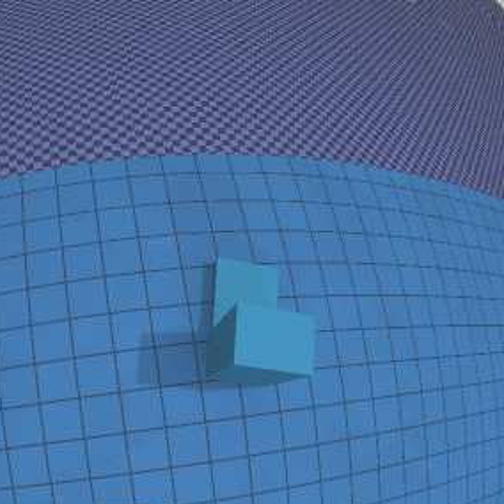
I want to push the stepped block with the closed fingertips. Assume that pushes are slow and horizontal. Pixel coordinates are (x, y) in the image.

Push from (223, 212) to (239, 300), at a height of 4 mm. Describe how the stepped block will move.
It slides along with almost no turn.
